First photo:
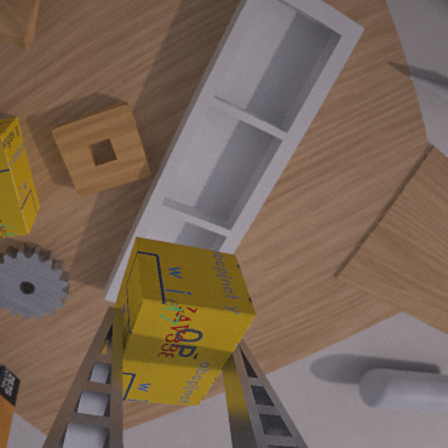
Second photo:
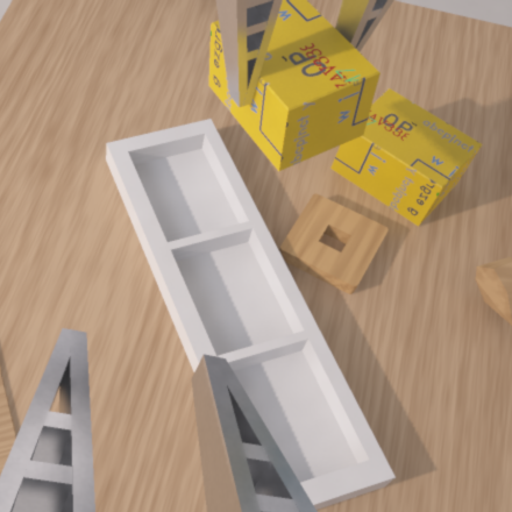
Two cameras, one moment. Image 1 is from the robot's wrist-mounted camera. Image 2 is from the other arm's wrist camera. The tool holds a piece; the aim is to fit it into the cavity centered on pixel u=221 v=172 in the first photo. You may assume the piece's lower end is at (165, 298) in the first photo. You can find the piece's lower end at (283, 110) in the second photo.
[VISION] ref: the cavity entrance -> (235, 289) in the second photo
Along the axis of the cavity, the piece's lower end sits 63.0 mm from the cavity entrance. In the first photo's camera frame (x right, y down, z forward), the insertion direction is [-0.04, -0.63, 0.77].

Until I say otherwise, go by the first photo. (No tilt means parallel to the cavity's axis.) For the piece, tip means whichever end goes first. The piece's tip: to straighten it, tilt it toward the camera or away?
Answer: Away, by 6°.
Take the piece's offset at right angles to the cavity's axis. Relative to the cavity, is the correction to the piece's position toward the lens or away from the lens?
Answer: Toward the lens
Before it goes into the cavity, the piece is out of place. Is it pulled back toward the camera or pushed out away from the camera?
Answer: Pushed out
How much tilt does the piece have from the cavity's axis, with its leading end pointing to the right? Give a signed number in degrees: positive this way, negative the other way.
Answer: -1
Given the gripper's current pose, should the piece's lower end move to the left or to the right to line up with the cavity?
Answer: right
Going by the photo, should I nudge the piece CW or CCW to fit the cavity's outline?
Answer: Nudge it 7° CW.
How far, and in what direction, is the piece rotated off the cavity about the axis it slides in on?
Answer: 7 degrees counterclockwise
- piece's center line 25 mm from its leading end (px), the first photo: (174, 357)
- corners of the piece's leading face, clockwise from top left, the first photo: (136, 237), (233, 254), (187, 345), (106, 336)
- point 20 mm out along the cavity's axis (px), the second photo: (244, 260)
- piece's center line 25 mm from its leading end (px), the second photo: (292, 50)
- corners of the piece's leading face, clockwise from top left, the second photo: (210, 86), (287, 56), (361, 135), (279, 171)
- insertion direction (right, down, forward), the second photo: [-0.02, 0.49, 0.87]
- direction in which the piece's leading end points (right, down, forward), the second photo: [0.08, 0.52, 0.85]
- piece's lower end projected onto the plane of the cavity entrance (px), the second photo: (250, 220)
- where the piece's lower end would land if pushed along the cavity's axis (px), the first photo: (157, 210)
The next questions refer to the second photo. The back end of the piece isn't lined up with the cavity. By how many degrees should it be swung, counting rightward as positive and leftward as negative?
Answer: +6°
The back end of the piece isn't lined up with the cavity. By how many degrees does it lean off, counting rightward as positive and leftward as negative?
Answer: -6°
